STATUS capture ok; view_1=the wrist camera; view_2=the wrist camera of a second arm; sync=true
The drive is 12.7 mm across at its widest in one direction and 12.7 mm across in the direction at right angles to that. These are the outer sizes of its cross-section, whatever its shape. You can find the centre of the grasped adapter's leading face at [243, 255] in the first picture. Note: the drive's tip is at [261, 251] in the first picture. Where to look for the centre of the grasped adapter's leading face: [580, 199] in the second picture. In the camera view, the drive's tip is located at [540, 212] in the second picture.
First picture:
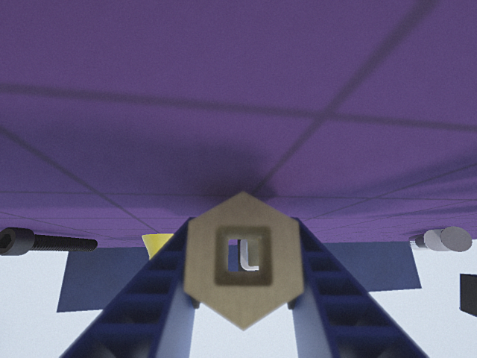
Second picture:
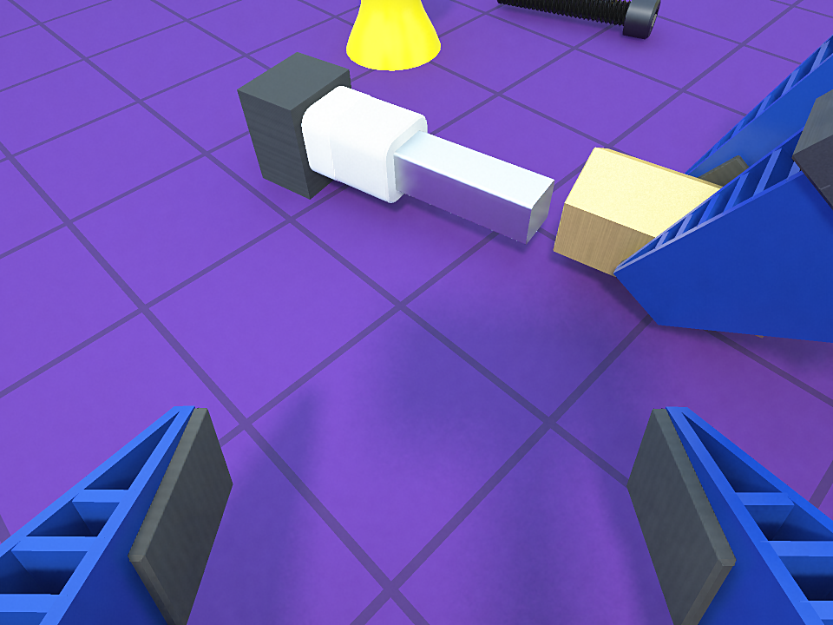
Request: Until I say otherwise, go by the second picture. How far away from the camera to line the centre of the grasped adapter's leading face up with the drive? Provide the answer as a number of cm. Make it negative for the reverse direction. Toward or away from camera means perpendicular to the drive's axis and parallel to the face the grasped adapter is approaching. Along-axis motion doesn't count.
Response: -0.55

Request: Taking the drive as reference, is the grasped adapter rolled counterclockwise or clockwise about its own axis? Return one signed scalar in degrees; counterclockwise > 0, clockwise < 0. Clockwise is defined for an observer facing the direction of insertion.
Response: -2

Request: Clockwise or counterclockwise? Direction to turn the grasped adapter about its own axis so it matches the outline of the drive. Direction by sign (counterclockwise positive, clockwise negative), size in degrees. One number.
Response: +2
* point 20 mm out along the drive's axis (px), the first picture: [265, 250]
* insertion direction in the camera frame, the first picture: [0.02, 0.32, 0.95]
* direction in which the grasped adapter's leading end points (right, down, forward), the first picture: [0.02, 0.32, 0.95]
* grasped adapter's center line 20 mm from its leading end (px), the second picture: [658, 228]
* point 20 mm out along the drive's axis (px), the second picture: [617, 242]
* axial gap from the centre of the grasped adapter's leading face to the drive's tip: 0.67 cm
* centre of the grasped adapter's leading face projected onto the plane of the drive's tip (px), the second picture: [555, 189]
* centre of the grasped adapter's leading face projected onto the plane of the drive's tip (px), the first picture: [243, 255]
